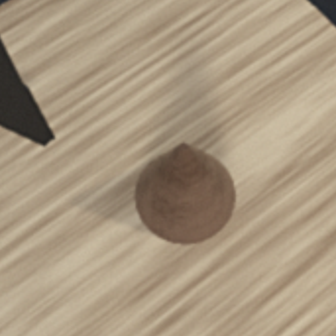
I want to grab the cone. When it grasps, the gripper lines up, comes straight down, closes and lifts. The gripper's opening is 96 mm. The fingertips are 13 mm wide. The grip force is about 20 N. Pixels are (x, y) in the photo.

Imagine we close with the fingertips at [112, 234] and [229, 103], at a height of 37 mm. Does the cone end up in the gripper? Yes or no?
Yes
